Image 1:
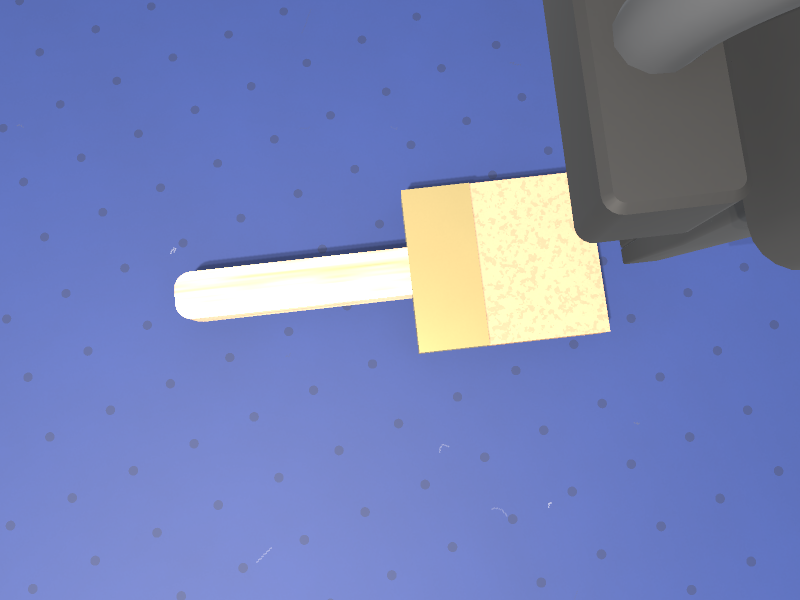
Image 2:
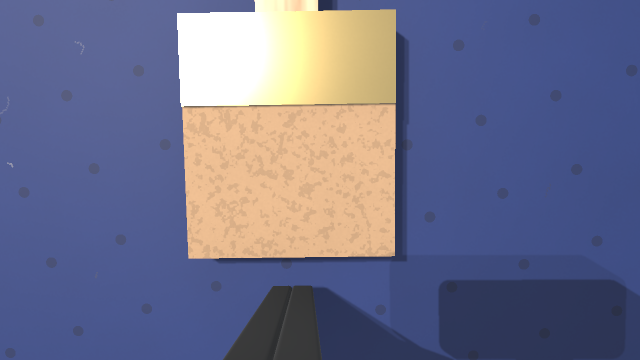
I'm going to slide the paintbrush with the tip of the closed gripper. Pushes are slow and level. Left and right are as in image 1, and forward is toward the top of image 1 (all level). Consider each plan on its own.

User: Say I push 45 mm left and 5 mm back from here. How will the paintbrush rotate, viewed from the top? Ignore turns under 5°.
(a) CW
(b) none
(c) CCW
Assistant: b

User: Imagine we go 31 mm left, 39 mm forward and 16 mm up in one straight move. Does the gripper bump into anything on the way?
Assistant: No

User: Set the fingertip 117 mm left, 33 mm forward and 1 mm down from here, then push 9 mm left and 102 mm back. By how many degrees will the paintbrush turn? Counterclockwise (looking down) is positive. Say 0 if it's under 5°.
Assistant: 42

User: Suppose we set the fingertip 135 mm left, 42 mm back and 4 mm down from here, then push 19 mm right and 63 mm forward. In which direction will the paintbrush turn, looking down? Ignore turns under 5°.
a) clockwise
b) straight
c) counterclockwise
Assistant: a

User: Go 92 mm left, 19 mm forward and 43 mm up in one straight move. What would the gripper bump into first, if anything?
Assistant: Nothing

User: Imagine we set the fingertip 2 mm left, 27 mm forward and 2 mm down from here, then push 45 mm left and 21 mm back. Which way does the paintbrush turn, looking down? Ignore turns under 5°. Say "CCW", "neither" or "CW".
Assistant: neither

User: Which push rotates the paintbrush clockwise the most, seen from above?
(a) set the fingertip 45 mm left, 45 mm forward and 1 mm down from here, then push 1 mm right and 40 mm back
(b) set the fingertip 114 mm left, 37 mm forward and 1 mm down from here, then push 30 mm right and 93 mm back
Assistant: (a)

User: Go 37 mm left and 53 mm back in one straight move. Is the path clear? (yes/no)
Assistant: no

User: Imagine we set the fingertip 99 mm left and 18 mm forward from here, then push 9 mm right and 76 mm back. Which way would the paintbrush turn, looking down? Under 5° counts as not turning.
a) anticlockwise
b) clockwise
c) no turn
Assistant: a

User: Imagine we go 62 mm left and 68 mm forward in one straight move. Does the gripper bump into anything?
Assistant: Yes

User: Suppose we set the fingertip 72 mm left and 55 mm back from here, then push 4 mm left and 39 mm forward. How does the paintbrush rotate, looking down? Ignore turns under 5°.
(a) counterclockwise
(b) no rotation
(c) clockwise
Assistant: b

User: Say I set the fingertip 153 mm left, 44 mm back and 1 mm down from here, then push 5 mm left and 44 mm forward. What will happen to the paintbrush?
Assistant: It slides, and turns clockwise by about 20° (seen from above).

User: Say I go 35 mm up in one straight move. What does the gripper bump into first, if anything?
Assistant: Nothing

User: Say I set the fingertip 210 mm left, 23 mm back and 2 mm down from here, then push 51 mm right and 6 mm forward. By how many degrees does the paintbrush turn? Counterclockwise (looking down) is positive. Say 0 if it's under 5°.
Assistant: 0

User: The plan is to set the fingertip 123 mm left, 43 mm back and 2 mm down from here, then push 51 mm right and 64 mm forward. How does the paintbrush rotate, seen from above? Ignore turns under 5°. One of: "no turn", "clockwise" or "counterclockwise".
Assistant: clockwise

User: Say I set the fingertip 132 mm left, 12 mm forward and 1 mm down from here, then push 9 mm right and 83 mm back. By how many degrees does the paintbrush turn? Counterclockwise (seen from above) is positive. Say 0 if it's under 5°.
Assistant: 43
